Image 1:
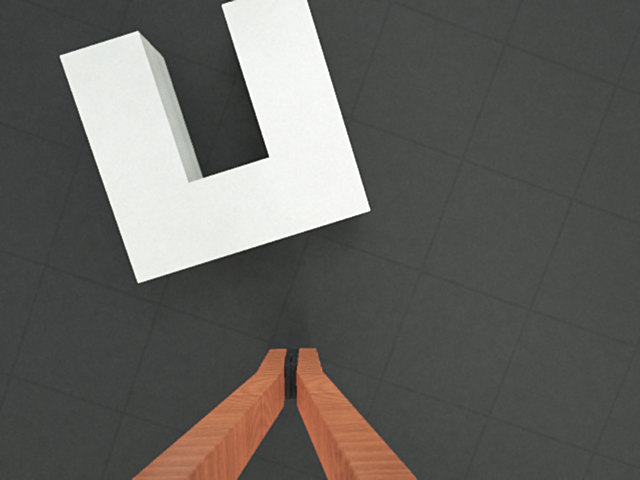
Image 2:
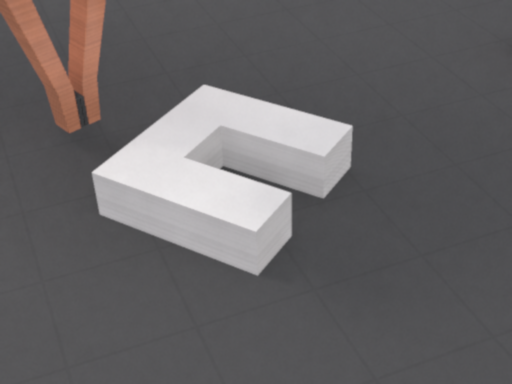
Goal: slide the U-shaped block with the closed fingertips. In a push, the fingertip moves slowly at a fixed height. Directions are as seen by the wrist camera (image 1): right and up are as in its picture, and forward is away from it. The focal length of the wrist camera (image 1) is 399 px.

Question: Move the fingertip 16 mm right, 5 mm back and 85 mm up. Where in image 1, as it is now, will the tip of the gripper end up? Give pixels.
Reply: (332, 158)

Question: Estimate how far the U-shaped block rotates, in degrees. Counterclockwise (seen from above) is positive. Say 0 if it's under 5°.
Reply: 28

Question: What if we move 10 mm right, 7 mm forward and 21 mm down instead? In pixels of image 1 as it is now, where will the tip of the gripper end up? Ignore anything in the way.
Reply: (318, 409)

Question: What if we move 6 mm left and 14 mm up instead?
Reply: (278, 331)

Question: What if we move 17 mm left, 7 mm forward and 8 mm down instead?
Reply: (255, 376)

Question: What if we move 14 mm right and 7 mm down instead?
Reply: (326, 381)
